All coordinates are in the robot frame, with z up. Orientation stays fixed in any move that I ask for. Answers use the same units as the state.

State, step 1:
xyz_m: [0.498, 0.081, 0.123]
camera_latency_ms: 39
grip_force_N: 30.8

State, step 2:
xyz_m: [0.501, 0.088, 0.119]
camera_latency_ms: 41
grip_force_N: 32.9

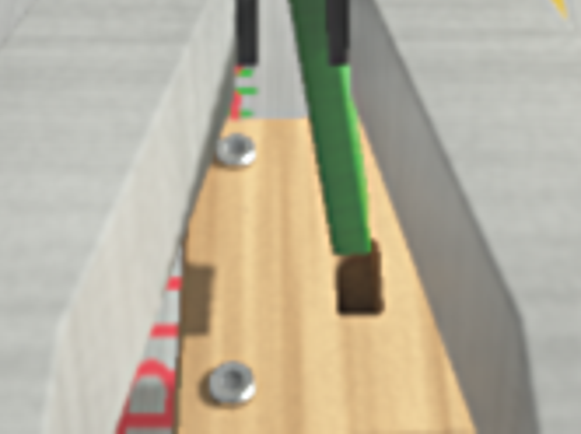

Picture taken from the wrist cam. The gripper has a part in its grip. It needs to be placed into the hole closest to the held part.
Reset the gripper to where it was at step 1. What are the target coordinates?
[0.498, 0.081, 0.123]
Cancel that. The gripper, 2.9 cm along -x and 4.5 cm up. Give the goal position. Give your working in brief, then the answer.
Now at [0.501, 0.088, 0.119]
Move by [-0.029, 0.000, 0.045]
x: 0.501 - 0.029 = 0.472
y: 0.088 + 0.000 = 0.088
z: 0.119 + 0.045 = 0.164
=> [0.472, 0.088, 0.164]
